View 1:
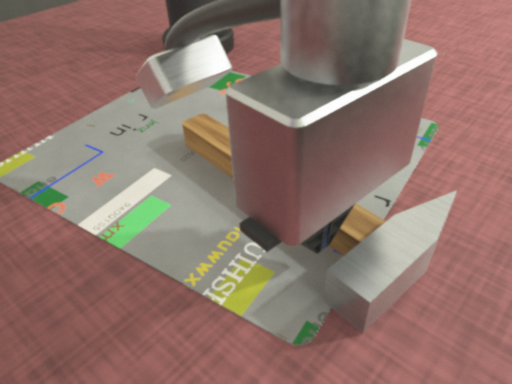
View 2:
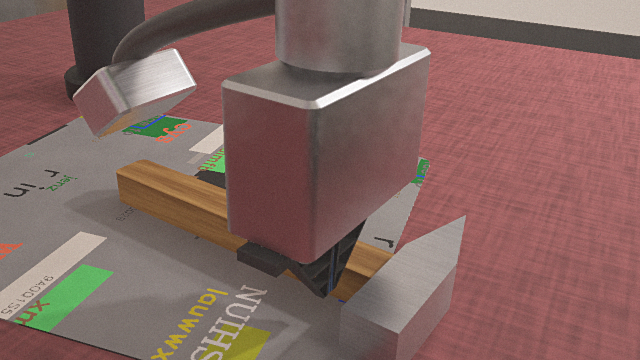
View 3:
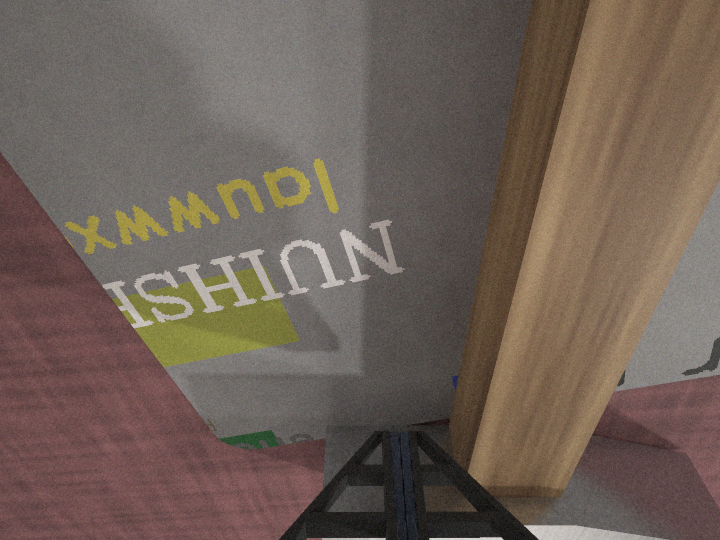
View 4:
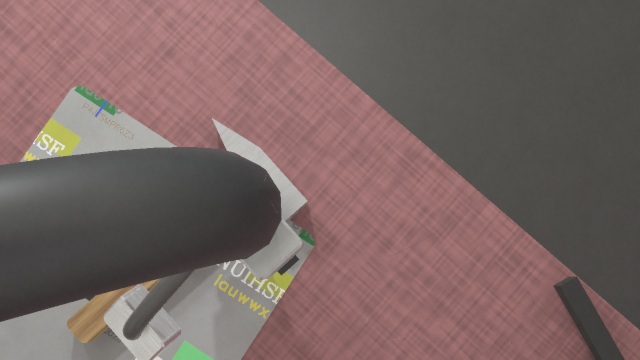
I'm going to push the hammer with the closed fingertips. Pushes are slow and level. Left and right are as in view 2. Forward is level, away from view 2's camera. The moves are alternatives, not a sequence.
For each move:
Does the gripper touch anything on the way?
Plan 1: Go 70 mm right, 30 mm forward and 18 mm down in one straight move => Yes.
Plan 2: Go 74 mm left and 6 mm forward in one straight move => No.
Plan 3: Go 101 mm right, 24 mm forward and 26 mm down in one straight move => Yes.
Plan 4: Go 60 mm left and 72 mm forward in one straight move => Yes.
